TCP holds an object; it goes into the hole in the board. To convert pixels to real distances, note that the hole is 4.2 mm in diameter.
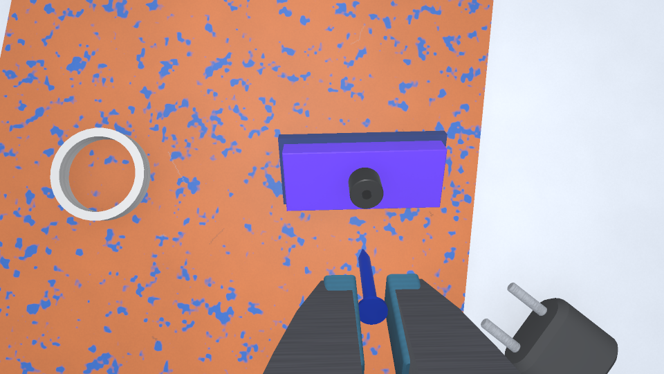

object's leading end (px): (362, 249)
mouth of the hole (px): (366, 194)
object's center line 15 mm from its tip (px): (367, 278)
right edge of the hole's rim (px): (372, 193)
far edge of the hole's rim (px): (367, 199)
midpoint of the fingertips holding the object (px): (370, 290)
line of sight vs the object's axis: 31°
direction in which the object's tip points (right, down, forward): [-0.01, -0.38, 0.93]
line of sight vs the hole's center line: 30°
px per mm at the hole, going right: 2.6
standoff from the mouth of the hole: 38.0 mm
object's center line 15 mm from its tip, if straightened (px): (367, 282)
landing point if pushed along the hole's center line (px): (354, 189)

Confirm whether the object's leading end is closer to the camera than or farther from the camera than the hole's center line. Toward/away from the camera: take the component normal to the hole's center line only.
closer

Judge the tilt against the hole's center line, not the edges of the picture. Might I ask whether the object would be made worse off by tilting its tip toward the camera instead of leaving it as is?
No

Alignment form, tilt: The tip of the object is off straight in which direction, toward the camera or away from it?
The tip is off straight by 6° away from the camera.
